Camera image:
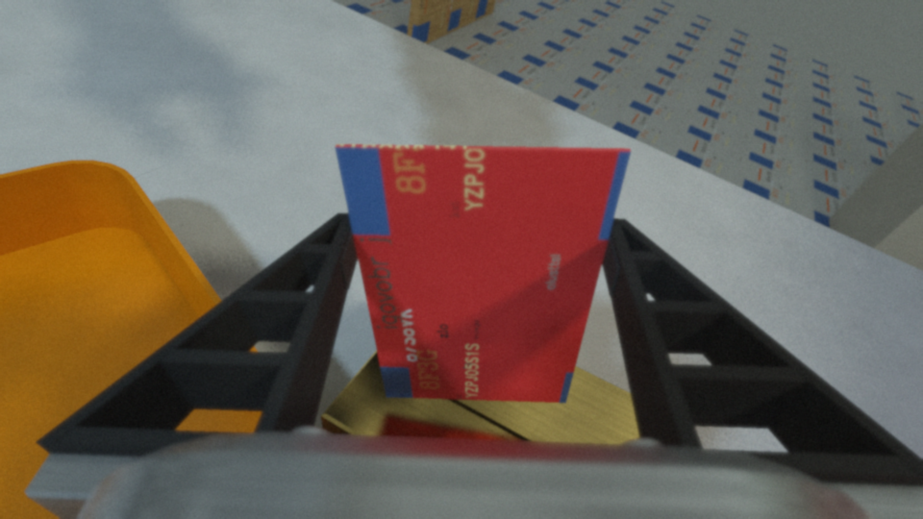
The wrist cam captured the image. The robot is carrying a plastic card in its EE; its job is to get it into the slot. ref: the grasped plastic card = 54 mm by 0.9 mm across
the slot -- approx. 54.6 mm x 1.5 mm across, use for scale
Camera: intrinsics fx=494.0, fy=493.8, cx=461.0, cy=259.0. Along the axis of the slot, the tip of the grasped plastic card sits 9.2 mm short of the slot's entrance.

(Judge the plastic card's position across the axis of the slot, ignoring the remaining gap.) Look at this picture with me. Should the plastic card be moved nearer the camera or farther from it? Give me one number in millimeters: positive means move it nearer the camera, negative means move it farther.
-1.5 mm

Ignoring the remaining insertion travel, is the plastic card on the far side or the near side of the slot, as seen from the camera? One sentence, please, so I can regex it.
It is on the near side.

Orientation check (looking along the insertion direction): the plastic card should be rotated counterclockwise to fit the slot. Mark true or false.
False

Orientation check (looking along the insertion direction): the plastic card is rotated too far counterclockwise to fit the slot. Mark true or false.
True

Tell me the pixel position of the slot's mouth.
[472, 410]

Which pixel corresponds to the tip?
[475, 399]

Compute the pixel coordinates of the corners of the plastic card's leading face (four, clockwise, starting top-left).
[391, 395], [560, 400], [561, 403], [391, 397]

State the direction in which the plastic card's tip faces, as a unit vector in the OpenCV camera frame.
[0.01, 0.73, 0.68]

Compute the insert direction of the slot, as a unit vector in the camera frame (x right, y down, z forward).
[-0.14, 0.72, 0.68]

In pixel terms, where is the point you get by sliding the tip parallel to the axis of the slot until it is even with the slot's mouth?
[471, 414]
